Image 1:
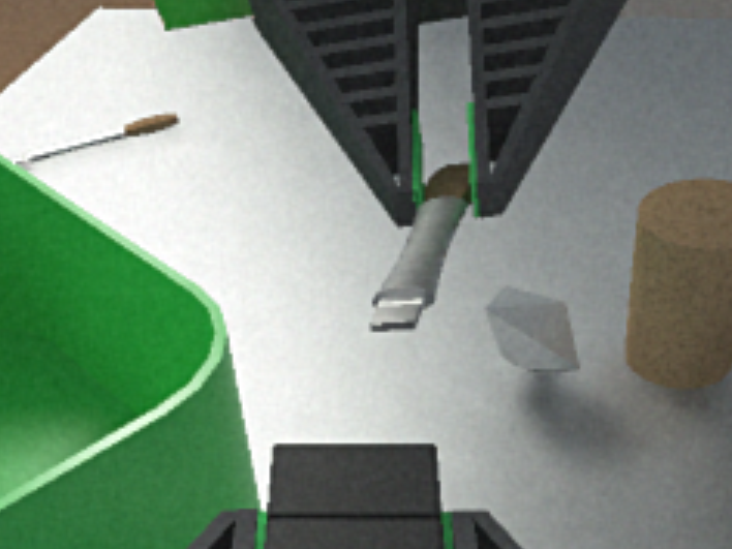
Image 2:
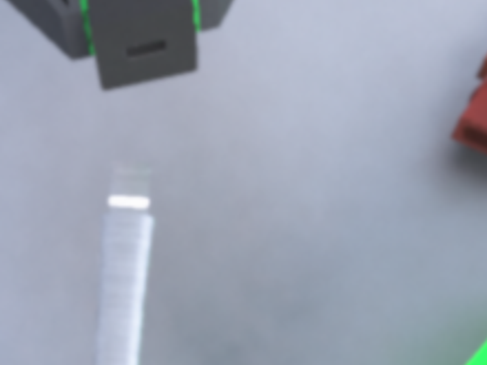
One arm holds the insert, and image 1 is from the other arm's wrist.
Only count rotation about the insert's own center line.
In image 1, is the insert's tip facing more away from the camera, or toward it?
Toward
